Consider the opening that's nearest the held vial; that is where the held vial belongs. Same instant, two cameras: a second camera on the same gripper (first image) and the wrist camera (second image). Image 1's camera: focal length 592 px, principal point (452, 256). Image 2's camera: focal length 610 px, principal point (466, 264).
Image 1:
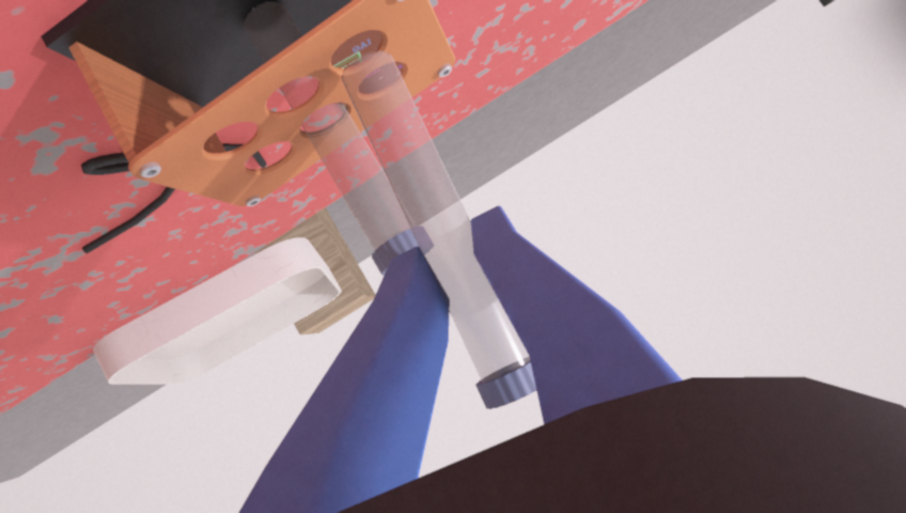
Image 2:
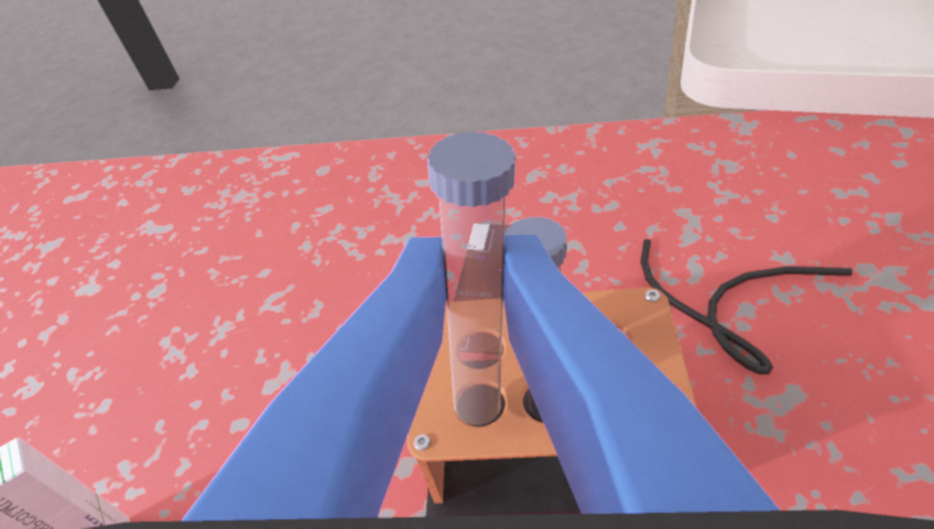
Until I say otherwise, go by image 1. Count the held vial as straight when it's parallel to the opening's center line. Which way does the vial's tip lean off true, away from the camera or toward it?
Toward
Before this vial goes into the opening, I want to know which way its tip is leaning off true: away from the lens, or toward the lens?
Toward the lens
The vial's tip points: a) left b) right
b
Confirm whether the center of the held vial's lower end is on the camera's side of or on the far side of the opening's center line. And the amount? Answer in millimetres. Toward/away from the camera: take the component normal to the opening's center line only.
Camera's side, 5.6 mm
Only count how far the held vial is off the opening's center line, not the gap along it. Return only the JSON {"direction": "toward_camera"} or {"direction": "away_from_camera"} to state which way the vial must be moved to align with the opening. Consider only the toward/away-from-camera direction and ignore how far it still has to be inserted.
{"direction": "away_from_camera"}
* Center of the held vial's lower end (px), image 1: (365, 66)
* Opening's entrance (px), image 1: (358, 53)
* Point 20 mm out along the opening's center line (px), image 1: (392, 108)
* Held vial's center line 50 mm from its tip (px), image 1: (440, 224)
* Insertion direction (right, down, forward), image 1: [-0.51, -0.85, 0.15]
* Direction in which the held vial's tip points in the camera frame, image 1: [-0.42, -0.90, 0.10]
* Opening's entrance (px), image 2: (480, 402)
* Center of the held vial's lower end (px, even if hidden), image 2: (477, 406)
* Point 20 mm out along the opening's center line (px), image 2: (473, 370)
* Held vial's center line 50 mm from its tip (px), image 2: (474, 306)
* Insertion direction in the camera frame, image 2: [0.14, 0.68, 0.72]
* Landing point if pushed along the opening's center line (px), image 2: (479, 417)
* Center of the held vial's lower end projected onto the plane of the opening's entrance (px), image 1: (352, 45)
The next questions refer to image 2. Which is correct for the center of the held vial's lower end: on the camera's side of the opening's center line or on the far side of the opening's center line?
Camera's side
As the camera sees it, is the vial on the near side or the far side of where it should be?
the near side
